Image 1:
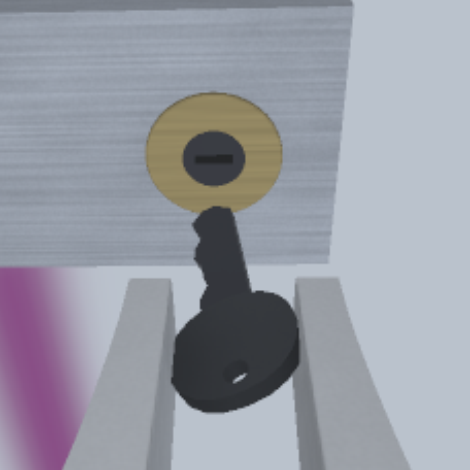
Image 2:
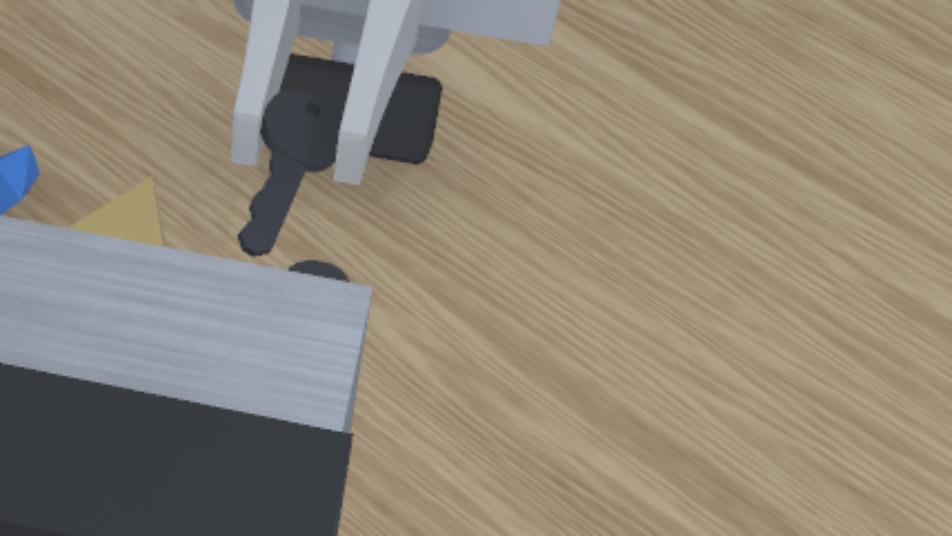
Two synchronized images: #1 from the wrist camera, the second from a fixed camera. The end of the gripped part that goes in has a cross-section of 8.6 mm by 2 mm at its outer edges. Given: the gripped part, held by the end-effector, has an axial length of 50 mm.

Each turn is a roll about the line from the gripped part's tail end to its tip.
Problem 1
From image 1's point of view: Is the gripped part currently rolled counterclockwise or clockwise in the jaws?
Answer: counterclockwise

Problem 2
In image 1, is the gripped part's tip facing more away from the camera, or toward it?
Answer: away

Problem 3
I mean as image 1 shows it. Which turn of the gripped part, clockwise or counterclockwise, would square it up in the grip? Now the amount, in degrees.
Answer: 23° clockwise

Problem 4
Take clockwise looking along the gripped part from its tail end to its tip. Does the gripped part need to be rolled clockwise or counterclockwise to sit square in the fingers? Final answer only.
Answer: clockwise

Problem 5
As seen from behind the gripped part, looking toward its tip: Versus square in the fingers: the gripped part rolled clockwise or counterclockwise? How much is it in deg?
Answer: 23° counterclockwise
